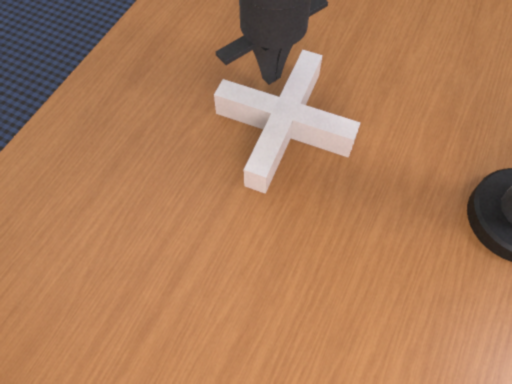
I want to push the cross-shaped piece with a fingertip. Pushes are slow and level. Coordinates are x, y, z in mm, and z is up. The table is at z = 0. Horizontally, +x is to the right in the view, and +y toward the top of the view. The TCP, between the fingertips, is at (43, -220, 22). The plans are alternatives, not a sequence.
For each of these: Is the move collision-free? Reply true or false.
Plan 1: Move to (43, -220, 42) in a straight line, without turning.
true
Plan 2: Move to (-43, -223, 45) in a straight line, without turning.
true
